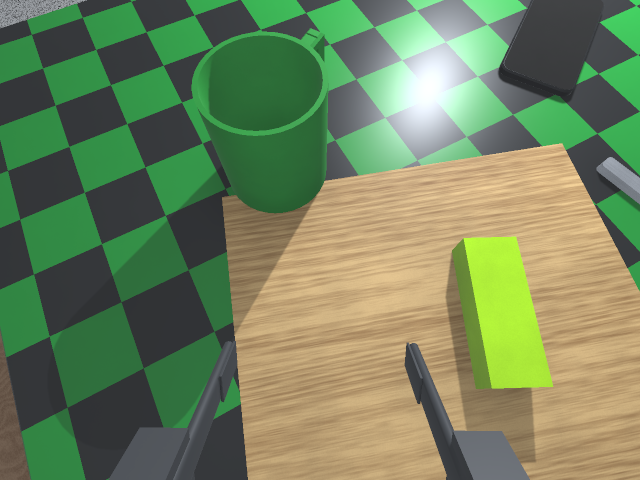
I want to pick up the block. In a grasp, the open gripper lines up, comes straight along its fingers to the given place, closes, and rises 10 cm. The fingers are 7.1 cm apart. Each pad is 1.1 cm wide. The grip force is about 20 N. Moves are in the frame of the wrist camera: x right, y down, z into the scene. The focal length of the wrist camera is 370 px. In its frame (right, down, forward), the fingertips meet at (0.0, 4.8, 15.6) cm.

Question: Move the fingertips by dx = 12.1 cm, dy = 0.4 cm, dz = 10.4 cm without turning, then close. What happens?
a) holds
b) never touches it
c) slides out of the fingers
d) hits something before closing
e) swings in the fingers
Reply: a

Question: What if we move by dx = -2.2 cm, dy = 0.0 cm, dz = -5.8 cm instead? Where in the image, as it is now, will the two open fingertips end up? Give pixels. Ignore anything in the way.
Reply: (103, 418) and (371, 421)

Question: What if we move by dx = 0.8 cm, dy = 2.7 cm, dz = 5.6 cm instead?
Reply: (273, 369) and (397, 371)

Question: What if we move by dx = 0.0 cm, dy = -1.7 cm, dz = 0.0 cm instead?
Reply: (236, 311) and (405, 312)

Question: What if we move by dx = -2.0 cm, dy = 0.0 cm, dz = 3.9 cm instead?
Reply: (214, 329) and (349, 331)

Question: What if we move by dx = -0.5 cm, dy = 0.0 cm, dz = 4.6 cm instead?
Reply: (245, 326) and (376, 327)

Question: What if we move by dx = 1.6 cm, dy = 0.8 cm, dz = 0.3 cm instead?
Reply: (274, 369) and (439, 370)

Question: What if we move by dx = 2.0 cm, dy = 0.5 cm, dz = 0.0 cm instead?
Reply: (283, 364) and (452, 366)
